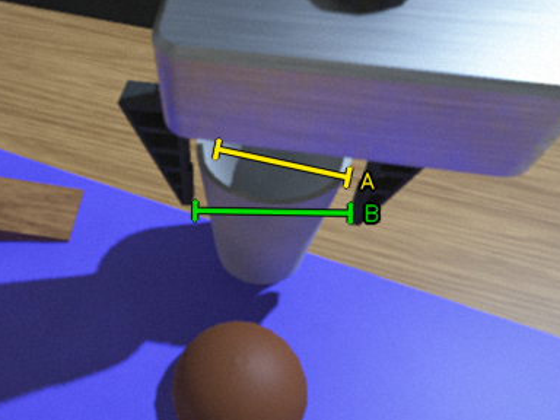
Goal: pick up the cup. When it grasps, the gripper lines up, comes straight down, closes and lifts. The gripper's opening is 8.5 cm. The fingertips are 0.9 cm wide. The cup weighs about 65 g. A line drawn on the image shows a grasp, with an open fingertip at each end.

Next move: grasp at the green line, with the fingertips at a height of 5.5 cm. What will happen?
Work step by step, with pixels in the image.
Open fingertips: (195, 210) and (350, 213)
Way in: clear.
The fingers overlap it by 3.1 cm from their tips.
Width at the pads: 7.2 cm
Once gripped, the pads press on it about 5° from head-on.
Weight: about 65 g
Center of mass: (265, 207), 1.7 cm horizontally from the middle of where it's gripped
The pads can hold that.
Answer: It's held firmly, and lifts cleanly.
